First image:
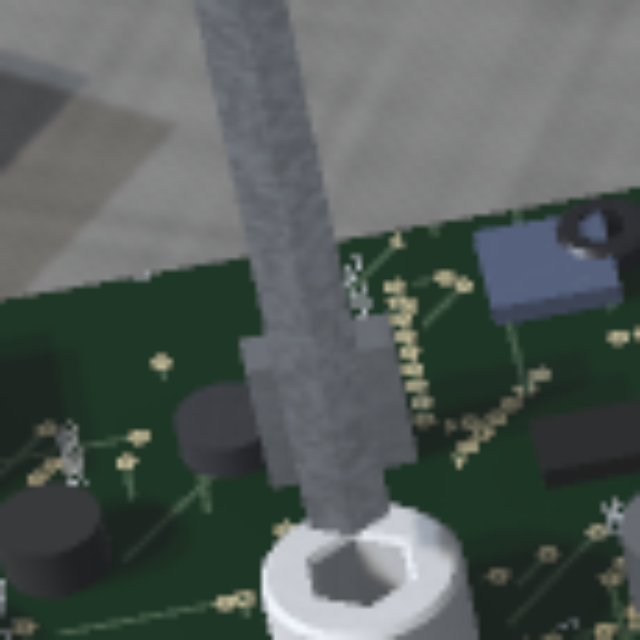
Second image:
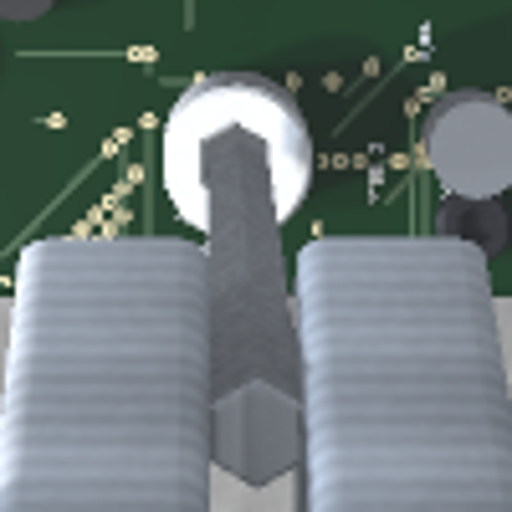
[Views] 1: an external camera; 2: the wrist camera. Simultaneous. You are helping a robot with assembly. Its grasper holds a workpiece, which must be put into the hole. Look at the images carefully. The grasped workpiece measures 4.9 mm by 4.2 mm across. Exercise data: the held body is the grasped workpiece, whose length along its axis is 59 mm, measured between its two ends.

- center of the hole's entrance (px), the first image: x=361, y=567
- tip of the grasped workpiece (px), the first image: x=347, y=509
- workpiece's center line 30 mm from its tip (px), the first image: x=254, y=67
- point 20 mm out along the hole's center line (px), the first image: x=301, y=286
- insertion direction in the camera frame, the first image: [-0.03, 0.67, 0.74]
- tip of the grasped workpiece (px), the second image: x=237, y=175
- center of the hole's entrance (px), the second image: x=237, y=162
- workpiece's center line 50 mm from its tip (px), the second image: x=253, y=379
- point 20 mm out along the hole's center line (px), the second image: x=242, y=225
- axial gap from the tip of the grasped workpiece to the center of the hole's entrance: 4.3 mm
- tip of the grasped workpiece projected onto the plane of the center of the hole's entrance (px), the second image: x=237, y=162
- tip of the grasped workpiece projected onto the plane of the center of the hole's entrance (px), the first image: x=360, y=567

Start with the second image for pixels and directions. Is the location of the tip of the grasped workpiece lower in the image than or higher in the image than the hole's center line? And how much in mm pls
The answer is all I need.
0.0 mm

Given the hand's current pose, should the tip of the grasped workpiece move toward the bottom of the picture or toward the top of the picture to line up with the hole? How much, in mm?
0.0 mm
